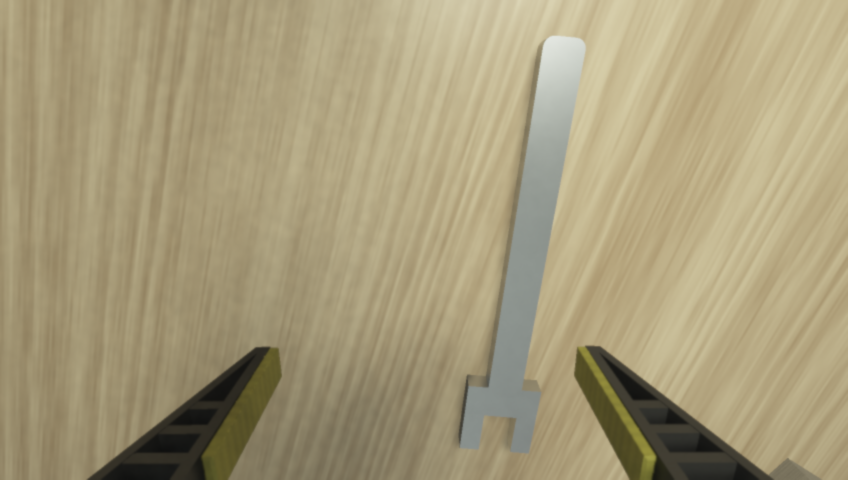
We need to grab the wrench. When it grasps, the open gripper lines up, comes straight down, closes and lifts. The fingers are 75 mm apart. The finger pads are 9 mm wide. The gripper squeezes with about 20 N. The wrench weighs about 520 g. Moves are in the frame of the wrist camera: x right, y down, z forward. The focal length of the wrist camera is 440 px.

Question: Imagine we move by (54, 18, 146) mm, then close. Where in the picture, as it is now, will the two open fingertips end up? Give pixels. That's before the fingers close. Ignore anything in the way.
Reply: (454, 323) and (582, 322)

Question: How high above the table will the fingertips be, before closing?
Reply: 8 mm

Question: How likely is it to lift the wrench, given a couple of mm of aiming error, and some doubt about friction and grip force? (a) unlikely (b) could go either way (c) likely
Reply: c
